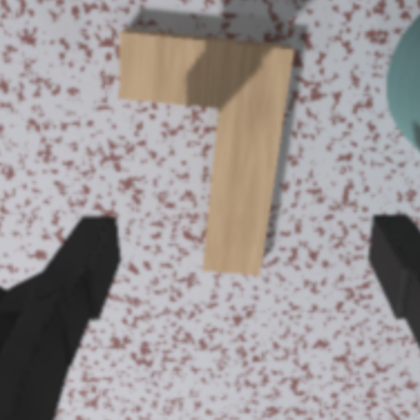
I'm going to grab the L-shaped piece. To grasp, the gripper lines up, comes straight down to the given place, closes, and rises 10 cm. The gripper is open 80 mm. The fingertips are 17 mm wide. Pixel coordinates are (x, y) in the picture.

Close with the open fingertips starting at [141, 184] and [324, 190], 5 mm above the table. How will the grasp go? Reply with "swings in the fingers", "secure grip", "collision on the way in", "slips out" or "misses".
secure grip
